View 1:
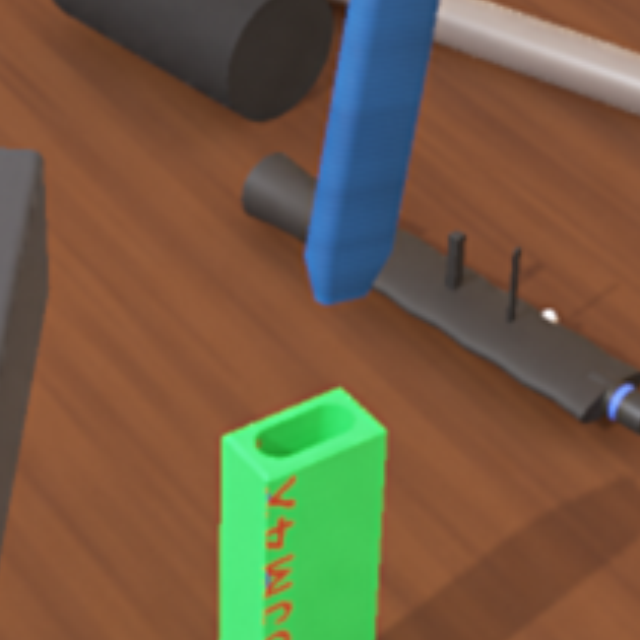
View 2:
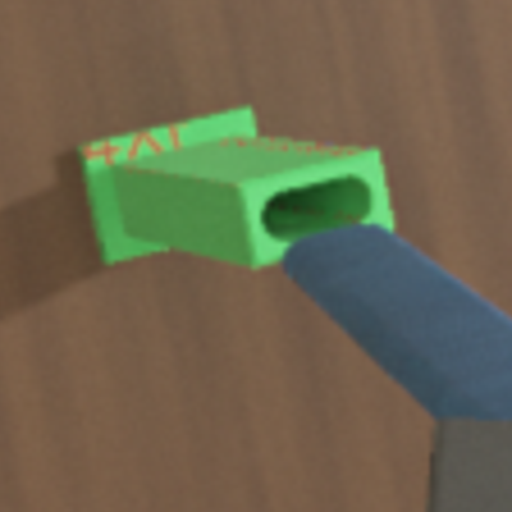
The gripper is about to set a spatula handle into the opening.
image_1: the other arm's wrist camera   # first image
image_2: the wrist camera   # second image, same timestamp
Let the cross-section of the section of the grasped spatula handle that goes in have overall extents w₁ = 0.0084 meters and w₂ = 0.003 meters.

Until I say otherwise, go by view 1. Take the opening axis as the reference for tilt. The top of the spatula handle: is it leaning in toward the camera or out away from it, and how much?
Out away from the camera, 8 degrees
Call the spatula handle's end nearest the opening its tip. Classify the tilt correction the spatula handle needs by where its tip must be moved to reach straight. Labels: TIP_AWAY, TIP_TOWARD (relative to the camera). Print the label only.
TIP_AWAY
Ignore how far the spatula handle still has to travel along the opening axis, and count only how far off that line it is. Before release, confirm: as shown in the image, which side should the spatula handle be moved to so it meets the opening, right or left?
Left
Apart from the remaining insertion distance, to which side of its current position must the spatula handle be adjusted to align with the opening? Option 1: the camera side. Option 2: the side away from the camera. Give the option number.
1
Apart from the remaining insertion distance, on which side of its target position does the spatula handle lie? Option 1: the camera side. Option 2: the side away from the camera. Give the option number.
2
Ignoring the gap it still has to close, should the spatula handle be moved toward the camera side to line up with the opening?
Yes
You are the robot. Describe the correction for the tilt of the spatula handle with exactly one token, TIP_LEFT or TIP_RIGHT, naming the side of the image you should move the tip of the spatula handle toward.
TIP_RIGHT
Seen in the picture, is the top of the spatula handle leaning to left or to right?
right
